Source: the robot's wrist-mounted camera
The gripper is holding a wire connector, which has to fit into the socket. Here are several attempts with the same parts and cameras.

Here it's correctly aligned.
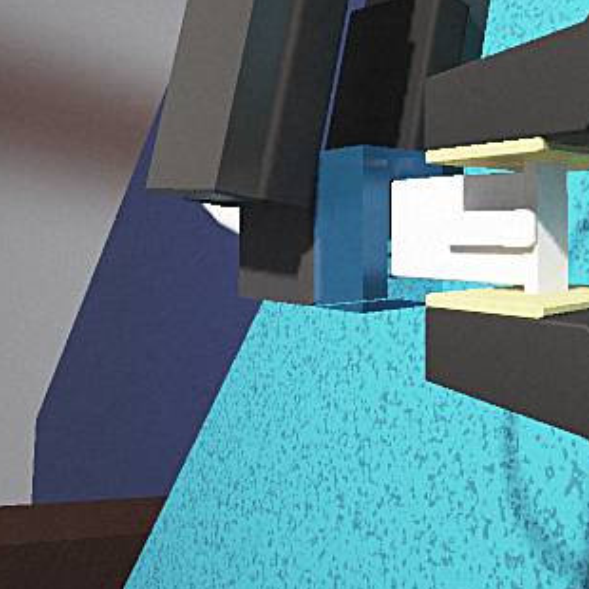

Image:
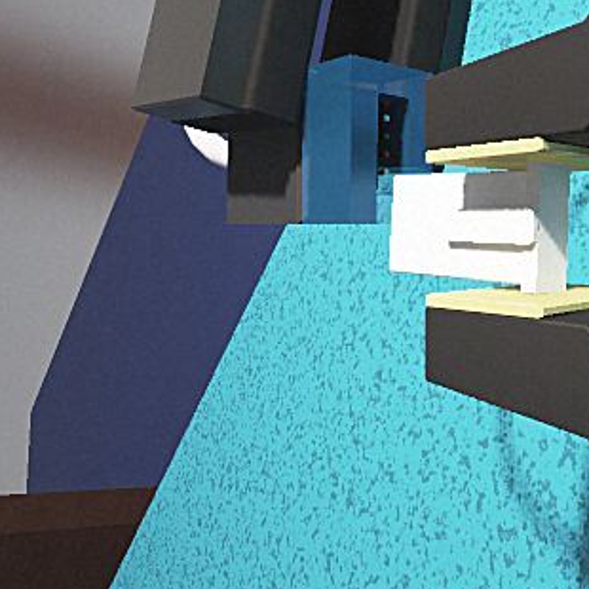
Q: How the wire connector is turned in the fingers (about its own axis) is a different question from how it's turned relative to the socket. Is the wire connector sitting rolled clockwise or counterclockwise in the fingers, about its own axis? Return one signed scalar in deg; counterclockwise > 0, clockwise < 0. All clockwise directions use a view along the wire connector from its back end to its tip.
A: -2.9

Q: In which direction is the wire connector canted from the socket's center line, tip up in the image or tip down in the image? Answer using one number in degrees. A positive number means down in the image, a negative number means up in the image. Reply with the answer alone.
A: -0.9

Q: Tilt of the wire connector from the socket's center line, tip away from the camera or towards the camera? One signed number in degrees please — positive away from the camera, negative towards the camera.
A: -0.3
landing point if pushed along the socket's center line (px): [403, 224]

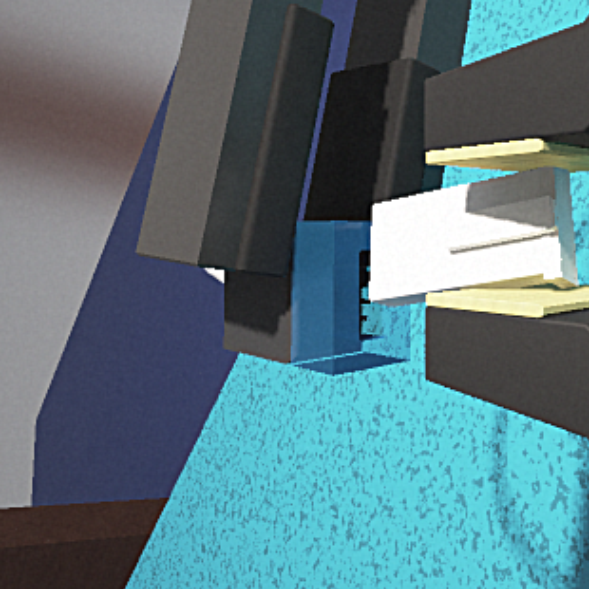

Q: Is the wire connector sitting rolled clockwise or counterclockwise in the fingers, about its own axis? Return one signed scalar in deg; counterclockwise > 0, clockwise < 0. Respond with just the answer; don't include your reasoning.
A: -16.0

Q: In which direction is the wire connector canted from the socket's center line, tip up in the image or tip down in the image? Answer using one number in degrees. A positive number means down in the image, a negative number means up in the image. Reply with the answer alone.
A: +11.7

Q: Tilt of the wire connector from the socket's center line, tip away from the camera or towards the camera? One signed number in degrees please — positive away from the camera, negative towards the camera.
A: -17.1
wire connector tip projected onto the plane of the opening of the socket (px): [332, 254]

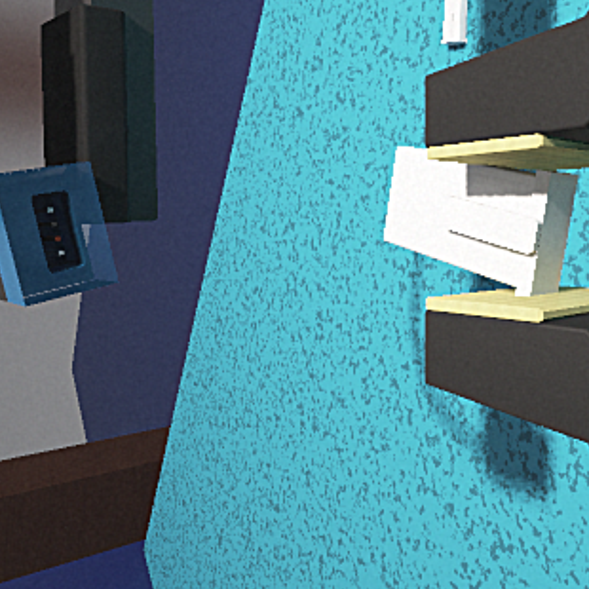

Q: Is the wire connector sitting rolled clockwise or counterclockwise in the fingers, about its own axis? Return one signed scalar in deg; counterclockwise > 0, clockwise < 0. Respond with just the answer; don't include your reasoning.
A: +0.3

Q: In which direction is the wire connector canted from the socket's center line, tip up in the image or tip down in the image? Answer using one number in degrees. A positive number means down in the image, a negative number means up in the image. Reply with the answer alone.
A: -12.9

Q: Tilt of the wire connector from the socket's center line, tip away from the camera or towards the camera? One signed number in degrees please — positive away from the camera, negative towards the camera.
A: -2.3
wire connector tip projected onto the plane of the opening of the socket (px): [204, 205]

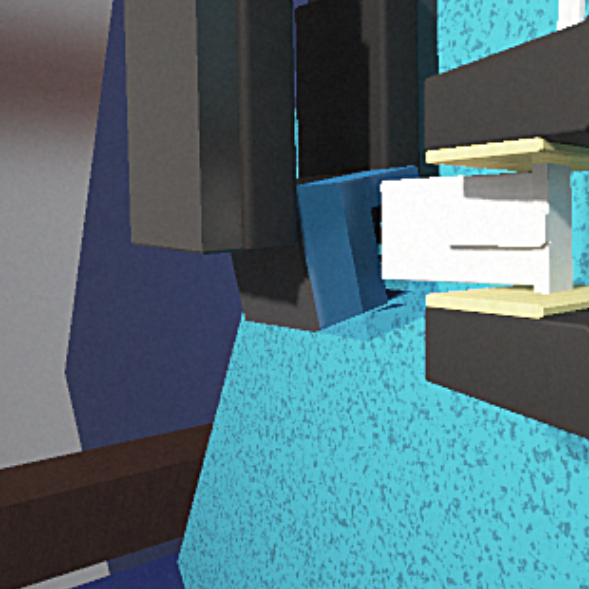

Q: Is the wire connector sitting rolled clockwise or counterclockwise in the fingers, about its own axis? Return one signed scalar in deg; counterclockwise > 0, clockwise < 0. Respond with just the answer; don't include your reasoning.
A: 0.0

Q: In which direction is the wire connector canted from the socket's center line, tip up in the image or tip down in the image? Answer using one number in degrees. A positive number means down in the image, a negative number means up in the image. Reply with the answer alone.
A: +0.3

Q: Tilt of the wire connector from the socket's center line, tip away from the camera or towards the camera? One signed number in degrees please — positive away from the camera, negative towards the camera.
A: -7.3
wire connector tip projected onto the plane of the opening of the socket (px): [377, 230]

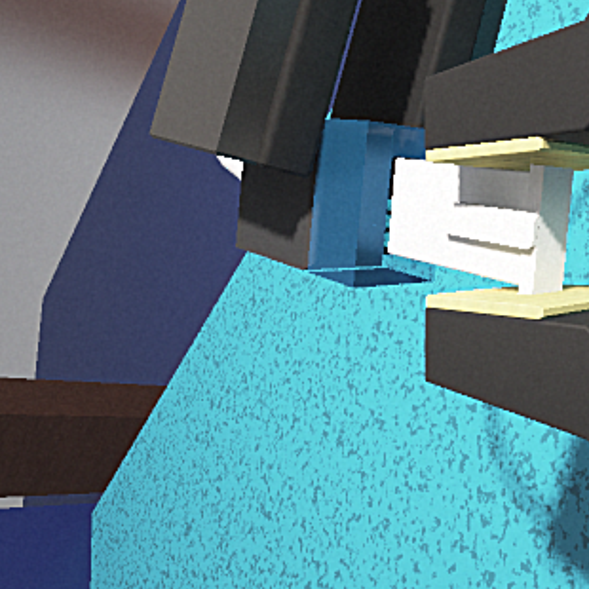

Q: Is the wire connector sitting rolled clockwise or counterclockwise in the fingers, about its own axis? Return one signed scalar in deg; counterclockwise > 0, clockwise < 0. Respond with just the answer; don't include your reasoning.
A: +0.2

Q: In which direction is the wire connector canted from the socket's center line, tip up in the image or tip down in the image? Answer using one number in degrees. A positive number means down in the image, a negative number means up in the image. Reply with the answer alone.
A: +0.9

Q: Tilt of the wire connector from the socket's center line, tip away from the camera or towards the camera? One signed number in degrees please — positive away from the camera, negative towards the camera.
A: -1.3
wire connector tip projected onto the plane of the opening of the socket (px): [403, 206]

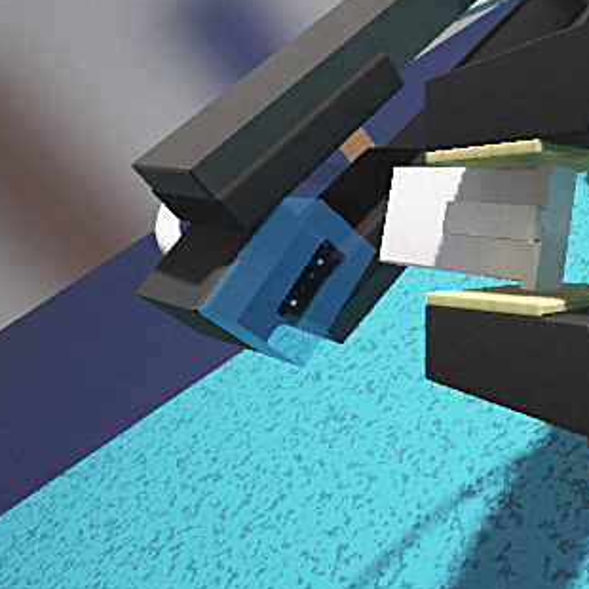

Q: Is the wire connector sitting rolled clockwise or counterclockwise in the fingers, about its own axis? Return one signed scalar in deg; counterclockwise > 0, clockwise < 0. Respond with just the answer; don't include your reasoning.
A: -8.7

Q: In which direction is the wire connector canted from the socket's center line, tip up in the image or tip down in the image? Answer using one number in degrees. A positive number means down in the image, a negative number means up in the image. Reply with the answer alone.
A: 0.0

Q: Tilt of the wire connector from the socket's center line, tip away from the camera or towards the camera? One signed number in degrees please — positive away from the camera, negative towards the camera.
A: -2.1
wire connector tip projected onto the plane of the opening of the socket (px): [317, 210]

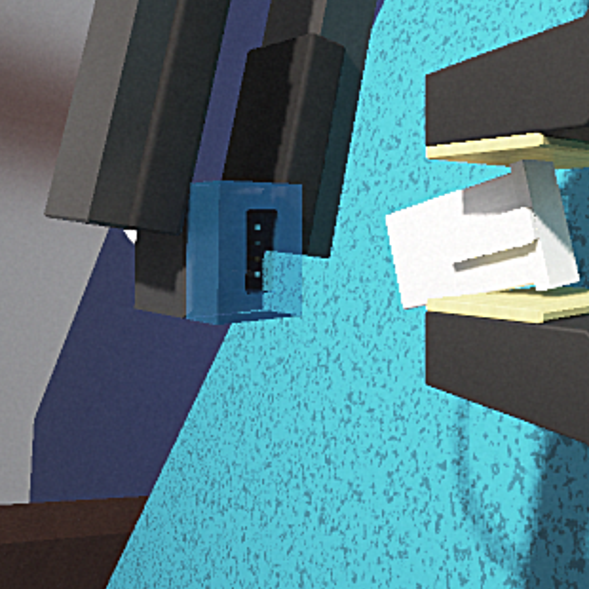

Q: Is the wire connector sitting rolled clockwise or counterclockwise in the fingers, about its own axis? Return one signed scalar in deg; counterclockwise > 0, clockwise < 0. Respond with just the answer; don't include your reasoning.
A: +5.1

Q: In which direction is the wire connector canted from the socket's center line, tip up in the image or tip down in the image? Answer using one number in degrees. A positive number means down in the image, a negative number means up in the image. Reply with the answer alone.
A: +11.3
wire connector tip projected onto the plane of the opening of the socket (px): [295, 255]
